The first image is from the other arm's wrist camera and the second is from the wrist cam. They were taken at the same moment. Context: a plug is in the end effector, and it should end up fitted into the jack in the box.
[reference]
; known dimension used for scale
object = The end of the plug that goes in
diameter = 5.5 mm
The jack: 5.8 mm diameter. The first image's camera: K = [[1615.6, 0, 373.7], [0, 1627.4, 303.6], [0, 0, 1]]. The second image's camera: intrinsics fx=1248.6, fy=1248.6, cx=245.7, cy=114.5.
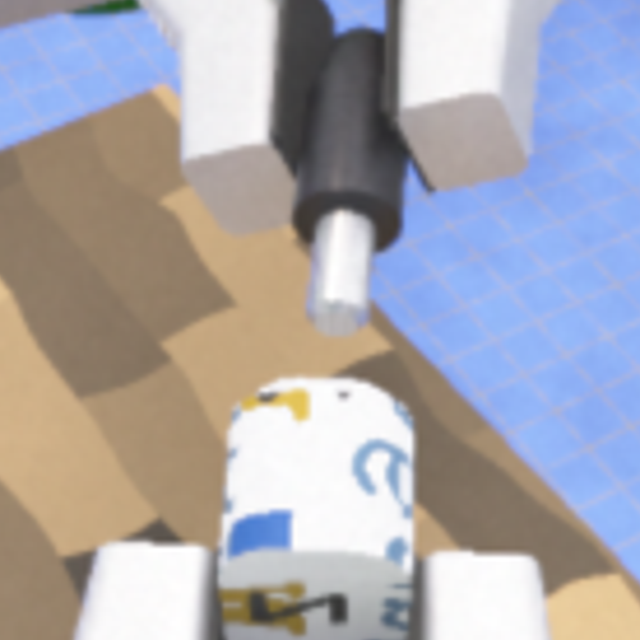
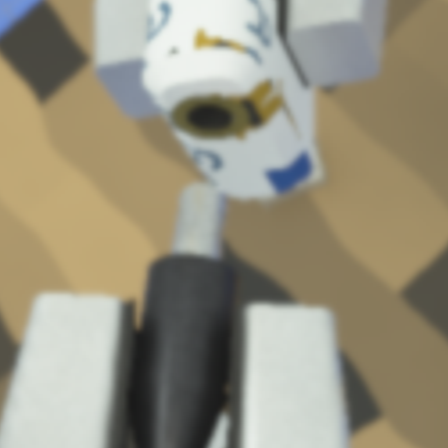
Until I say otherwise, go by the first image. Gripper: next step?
Swing the plug's rear end 3 degrees left, pivoting on its tip. Then slide it straight in.
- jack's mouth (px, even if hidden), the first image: [332, 429]
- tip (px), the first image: [335, 324]
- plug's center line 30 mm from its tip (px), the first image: [363, 68]
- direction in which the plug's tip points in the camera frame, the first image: [-0.08, 0.82, -0.56]
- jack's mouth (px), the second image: [210, 117]
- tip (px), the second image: [205, 191]
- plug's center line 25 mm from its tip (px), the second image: [177, 395]
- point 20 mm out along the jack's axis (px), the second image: [200, 264]
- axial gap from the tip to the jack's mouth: 10.5 mm
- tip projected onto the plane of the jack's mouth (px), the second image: [210, 116]
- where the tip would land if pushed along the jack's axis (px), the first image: [331, 428]
